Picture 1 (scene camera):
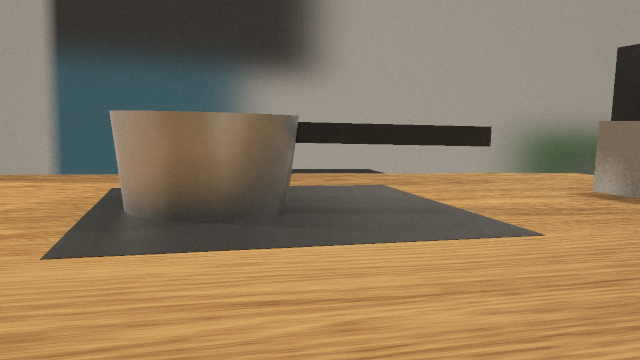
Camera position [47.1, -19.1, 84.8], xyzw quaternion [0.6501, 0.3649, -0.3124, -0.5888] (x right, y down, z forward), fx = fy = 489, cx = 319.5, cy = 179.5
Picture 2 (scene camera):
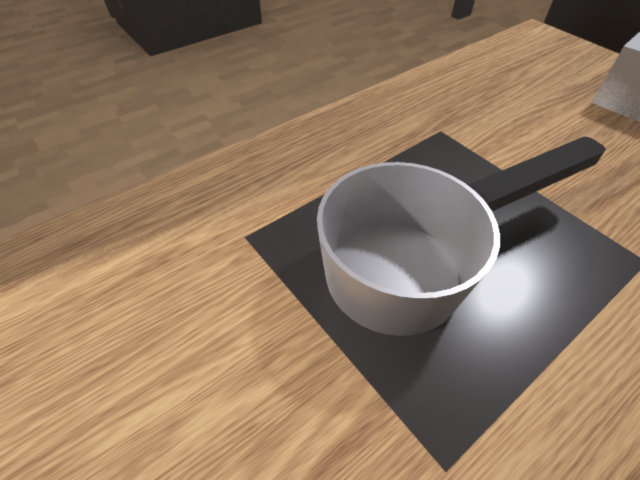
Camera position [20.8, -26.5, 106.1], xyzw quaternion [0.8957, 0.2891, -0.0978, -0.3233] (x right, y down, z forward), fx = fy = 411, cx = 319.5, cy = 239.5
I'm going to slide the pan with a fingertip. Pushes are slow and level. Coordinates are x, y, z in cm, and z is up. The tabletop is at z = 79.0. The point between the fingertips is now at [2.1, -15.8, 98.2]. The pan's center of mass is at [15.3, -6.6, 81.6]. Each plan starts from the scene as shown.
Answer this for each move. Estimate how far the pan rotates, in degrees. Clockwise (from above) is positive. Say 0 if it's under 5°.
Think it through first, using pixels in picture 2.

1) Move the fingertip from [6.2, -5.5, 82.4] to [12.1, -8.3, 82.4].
Center of mass: [409, 249]
Path: [319, 184] to [361, 237]
Looking along the push, its line passes 3.0 cm right of the center of mass.
Pushing on the right turns it counterclockwise.
Answer: -19

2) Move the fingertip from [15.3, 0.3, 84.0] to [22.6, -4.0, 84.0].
Center of mass: [409, 249]
Path: [454, 176] to [526, 252]
Looking along the push, its line passes 5.9 cm left of the center of mass.
Pushing on the left turns it clockwise.
Answer: 46
